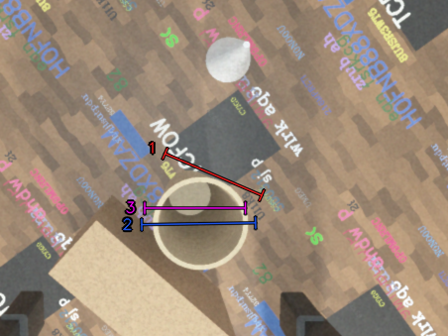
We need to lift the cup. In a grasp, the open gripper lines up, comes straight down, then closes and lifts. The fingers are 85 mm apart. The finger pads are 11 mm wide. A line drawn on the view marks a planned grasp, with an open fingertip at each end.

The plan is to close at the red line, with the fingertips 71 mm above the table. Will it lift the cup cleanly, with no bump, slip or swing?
No
